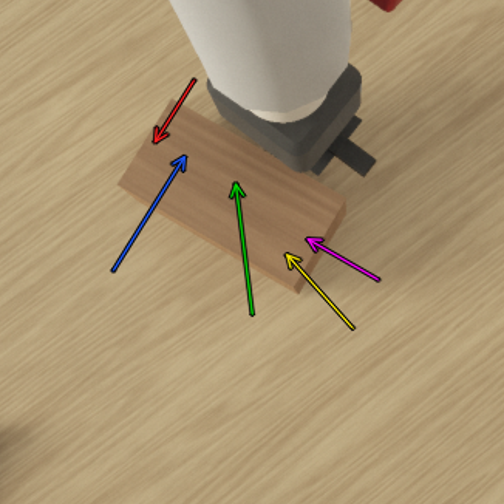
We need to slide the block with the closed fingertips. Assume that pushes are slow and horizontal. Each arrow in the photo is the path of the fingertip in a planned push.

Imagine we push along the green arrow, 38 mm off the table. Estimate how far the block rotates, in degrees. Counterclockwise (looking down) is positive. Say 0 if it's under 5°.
9
